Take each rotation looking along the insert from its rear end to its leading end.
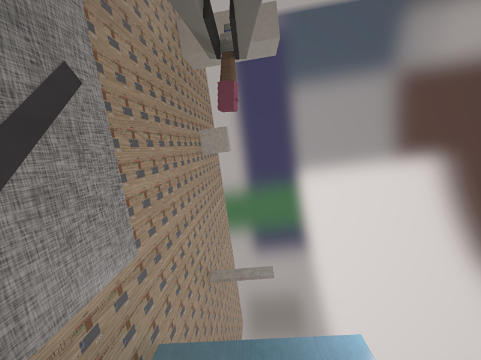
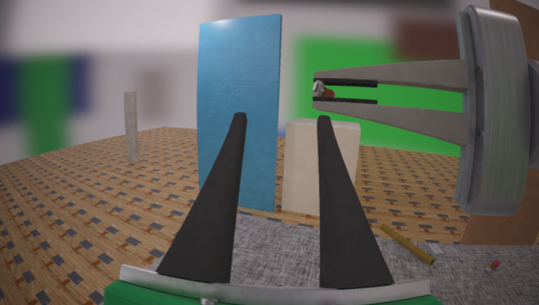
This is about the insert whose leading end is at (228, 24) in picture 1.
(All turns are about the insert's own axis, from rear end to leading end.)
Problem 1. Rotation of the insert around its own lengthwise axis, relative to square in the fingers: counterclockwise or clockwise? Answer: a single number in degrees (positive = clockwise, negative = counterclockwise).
-16
